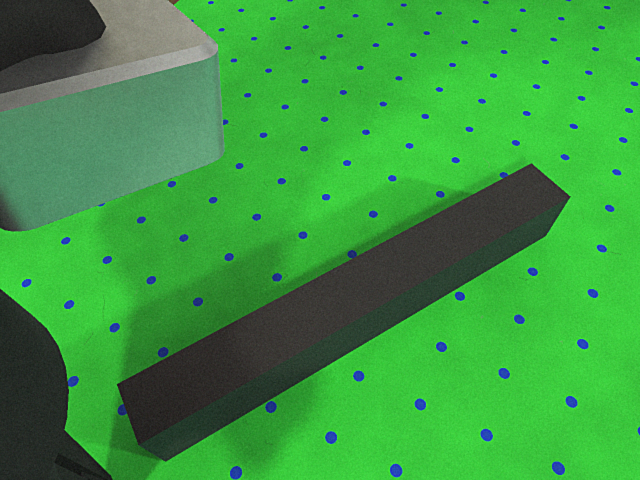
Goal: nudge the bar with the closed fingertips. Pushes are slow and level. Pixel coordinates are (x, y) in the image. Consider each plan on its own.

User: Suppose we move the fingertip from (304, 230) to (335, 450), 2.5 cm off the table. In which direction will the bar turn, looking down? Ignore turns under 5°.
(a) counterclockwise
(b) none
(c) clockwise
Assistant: a

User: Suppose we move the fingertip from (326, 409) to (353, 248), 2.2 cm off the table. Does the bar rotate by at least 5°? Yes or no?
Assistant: Yes

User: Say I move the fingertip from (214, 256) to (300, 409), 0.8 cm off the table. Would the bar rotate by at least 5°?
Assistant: Yes

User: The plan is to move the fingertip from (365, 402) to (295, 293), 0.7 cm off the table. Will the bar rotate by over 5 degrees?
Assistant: Yes

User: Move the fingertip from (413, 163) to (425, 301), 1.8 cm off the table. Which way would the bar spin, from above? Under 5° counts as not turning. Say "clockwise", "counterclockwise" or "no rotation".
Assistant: clockwise

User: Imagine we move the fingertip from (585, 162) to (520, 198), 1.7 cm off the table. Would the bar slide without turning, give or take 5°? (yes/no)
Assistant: yes

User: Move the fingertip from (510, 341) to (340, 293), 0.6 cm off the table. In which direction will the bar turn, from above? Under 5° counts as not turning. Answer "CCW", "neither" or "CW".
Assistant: CCW

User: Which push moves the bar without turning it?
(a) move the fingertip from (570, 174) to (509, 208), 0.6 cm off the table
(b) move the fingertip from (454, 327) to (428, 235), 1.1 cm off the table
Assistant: (a)

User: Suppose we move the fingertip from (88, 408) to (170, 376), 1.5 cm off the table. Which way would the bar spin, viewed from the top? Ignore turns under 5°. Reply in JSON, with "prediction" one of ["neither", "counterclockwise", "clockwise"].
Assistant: {"prediction": "neither"}
